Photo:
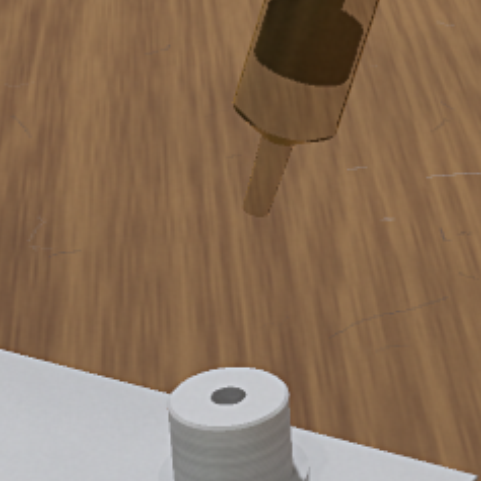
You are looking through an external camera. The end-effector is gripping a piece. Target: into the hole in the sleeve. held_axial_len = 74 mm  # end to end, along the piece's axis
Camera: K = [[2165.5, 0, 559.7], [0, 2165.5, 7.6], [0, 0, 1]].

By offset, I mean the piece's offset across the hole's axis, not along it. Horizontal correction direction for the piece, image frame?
left
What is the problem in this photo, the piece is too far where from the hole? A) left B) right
B
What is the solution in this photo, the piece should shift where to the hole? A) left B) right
A
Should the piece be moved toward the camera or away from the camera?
away from the camera
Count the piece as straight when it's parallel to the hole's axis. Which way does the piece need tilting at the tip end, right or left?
Right
